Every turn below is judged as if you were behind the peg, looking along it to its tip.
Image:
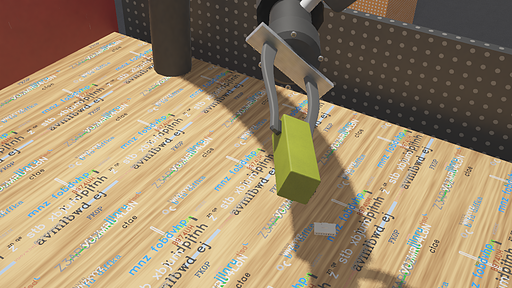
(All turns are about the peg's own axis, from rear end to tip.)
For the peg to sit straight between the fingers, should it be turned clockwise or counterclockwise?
counterclockwise
